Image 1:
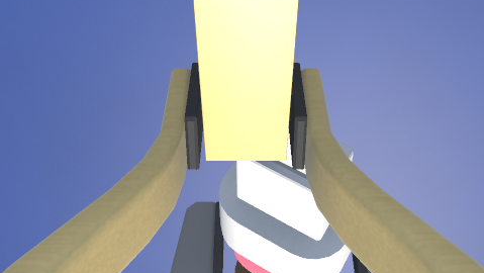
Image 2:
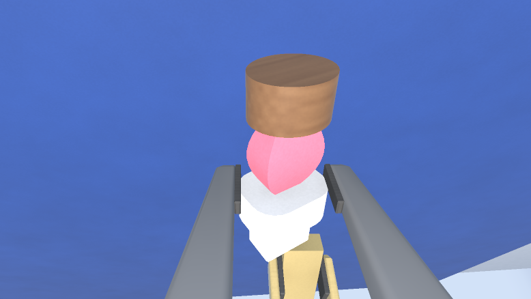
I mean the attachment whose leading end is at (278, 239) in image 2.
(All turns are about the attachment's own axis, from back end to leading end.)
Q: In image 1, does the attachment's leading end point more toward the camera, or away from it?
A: Toward

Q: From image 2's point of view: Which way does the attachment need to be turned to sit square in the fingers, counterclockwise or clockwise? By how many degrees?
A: Clockwise, 31.5 deg

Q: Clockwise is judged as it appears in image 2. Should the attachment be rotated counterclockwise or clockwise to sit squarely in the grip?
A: Clockwise
